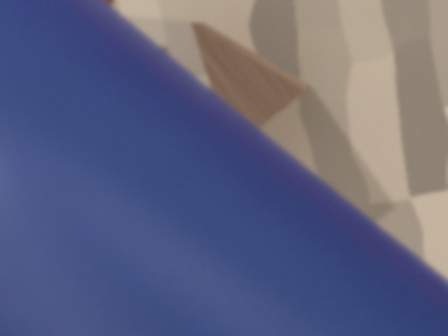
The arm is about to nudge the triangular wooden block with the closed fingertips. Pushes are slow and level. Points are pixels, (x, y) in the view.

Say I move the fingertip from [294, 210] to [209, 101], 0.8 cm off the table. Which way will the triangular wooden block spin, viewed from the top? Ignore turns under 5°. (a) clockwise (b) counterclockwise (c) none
a
